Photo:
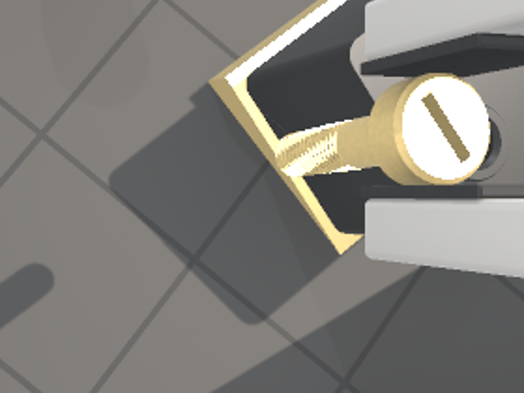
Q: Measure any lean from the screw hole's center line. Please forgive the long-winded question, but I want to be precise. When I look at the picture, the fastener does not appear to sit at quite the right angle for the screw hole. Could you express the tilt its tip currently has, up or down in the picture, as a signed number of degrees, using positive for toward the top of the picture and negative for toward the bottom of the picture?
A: -3°
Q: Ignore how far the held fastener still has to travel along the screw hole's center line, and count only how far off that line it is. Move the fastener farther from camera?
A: Yes
